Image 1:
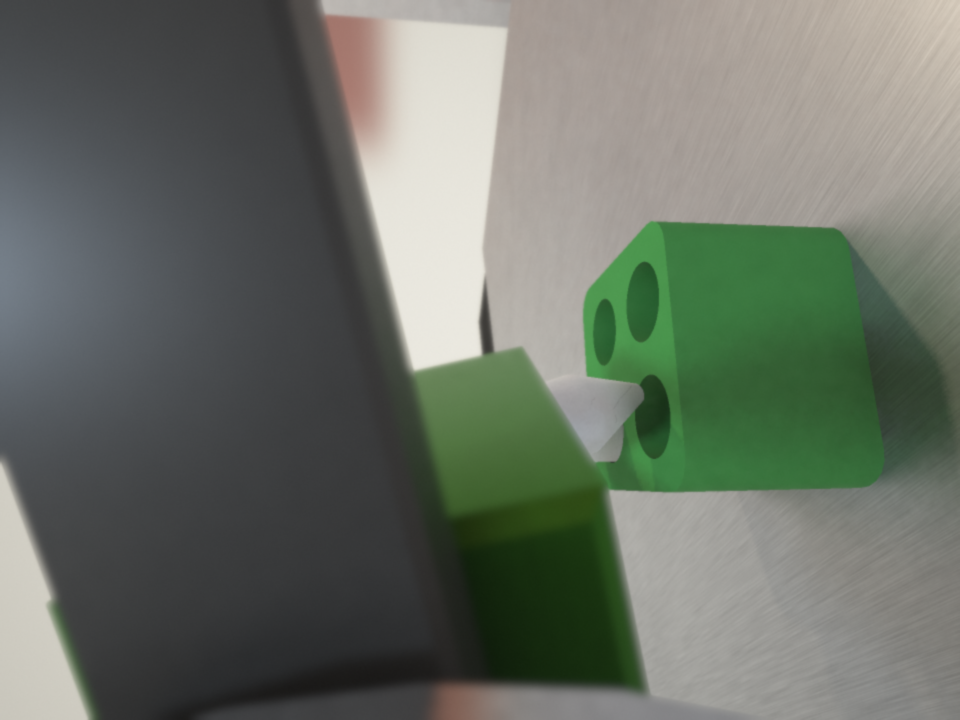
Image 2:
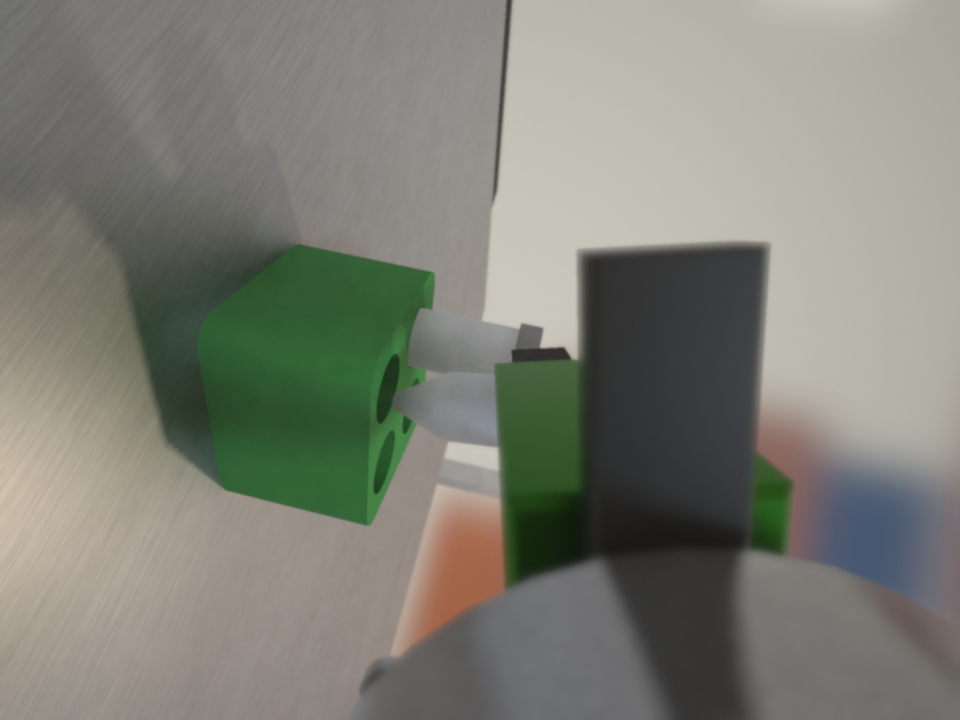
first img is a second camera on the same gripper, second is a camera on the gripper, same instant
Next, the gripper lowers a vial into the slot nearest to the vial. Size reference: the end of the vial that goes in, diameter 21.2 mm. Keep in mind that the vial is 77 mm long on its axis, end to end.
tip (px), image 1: (637, 392)
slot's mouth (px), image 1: (651, 416)
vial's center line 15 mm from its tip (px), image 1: (592, 409)
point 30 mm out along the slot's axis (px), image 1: (539, 417)
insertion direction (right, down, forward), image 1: [0.99, 0.01, 0.12]
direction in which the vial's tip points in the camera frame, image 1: [0.89, -0.26, 0.37]
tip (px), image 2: (396, 401)
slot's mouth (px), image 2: (388, 388)
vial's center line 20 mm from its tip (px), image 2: (452, 406)
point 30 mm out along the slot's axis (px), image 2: (483, 410)
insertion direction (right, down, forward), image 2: [-0.97, -0.22, 0.08]
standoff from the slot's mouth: 2.0 mm
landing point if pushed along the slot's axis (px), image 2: (390, 399)
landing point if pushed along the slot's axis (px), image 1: (644, 392)
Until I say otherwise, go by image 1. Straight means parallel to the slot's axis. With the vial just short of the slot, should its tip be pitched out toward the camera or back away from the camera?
Out toward the camera
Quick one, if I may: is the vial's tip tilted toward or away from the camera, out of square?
Away
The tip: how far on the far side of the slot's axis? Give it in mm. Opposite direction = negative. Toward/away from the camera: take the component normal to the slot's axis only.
3.9
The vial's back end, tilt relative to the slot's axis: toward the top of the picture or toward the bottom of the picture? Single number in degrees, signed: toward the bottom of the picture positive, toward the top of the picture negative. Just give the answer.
17
